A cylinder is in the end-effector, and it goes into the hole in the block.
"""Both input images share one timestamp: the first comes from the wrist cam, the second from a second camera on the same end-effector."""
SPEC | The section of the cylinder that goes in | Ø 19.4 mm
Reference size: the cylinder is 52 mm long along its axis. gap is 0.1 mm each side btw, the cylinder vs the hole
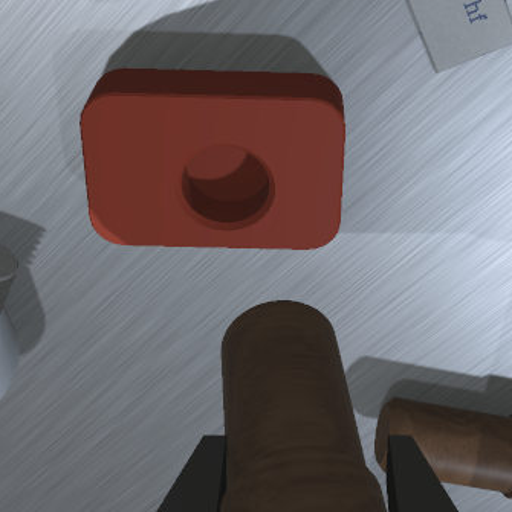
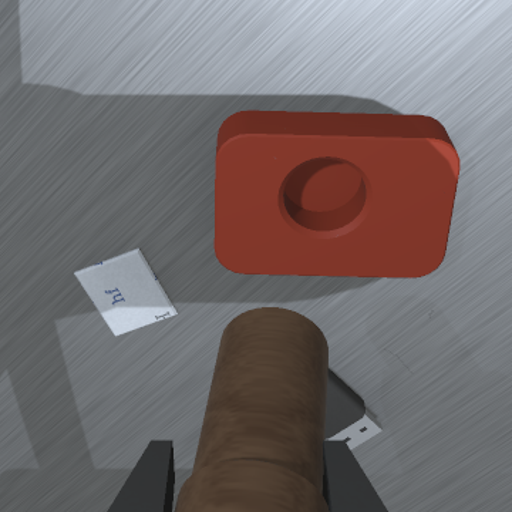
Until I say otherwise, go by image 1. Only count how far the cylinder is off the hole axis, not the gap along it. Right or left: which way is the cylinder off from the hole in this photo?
It's off to the right.

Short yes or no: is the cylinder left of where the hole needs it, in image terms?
No

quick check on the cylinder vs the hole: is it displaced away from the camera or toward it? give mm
toward the camera, 2 mm

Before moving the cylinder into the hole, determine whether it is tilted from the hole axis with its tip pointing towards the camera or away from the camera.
Away

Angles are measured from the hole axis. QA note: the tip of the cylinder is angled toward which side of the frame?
Left
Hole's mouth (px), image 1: [224, 188]
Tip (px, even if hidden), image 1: [278, 340]
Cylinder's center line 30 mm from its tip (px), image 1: [297, 476]
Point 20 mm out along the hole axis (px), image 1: [216, 239]
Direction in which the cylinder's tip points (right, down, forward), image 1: [-0.12, -0.43, 0.89]
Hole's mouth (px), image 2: [325, 198]
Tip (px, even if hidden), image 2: [275, 342]
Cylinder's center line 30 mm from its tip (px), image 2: [257, 478]
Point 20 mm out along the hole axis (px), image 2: [333, 245]
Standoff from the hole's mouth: 51 mm
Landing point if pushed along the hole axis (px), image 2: [268, 200]
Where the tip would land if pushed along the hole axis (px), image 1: [284, 186]
